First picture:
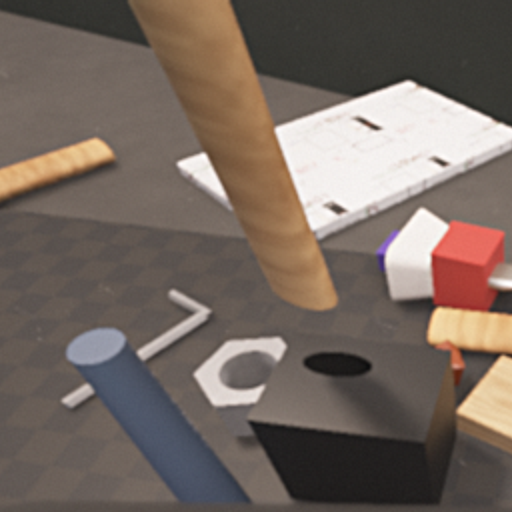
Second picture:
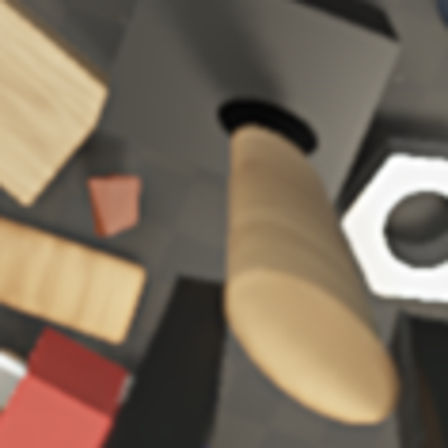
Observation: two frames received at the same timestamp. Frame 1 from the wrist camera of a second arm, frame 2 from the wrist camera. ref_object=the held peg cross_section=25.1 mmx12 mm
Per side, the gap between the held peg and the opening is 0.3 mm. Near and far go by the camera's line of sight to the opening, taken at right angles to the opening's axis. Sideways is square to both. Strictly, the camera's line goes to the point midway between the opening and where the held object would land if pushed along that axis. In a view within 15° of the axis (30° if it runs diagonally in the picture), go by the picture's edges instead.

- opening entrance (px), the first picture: (337, 364)
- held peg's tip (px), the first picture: (304, 293)
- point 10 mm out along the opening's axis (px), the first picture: (330, 342)
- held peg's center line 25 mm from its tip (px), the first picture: (274, 223)
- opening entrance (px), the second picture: (267, 128)
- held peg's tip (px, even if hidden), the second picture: (280, 172)
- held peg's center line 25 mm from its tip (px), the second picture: (285, 198)
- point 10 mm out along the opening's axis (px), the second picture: (266, 140)
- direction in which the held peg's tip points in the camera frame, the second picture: [-0.07, -0.33, 0.94]
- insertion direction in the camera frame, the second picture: [-0.01, -0.44, 0.90]
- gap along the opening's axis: 29.3 mm
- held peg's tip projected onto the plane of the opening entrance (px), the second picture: (282, 134)
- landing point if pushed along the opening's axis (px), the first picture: (327, 363)
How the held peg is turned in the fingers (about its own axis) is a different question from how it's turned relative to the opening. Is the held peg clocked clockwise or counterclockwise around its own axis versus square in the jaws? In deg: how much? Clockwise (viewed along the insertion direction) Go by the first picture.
32 degrees clockwise
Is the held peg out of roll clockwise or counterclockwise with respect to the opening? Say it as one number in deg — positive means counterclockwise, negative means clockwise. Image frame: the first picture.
-21
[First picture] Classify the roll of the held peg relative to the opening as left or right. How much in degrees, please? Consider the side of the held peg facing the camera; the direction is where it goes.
21 degrees left
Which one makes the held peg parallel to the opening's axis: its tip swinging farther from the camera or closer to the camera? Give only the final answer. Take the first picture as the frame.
closer
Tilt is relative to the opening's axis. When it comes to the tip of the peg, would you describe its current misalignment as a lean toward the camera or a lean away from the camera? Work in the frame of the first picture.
Away
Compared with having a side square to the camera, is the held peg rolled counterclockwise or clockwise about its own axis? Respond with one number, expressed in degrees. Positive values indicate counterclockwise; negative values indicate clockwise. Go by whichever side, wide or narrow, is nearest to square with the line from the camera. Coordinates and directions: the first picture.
35
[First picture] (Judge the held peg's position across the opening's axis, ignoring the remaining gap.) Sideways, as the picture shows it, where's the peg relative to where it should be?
Too far left
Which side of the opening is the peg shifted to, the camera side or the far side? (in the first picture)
The far side, 1.9 mm.
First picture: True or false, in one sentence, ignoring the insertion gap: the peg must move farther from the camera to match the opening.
False, it must not move farther from the camera.
